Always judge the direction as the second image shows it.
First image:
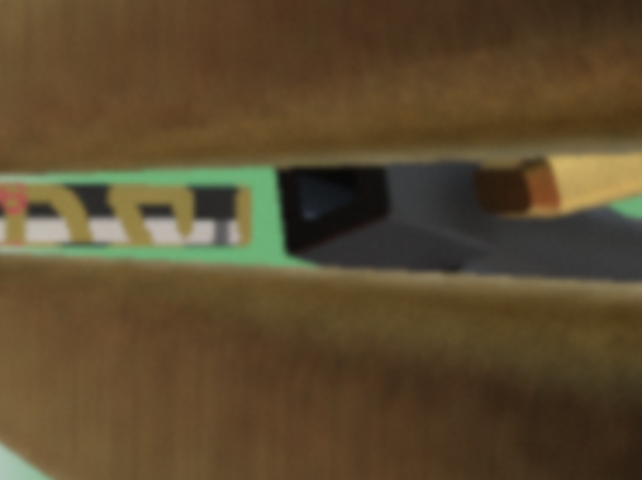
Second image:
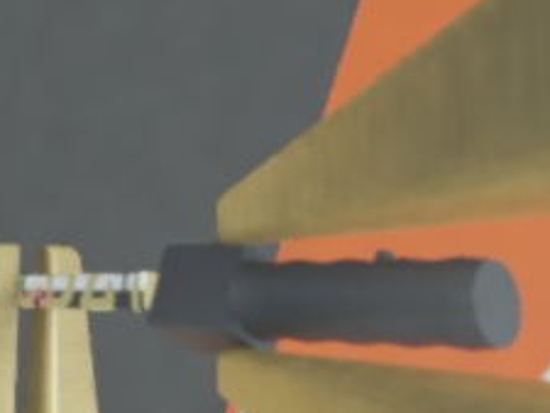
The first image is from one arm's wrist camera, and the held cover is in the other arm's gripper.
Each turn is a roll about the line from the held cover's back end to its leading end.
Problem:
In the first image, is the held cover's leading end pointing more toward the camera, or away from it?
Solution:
toward

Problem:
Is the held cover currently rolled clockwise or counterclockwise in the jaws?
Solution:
clockwise
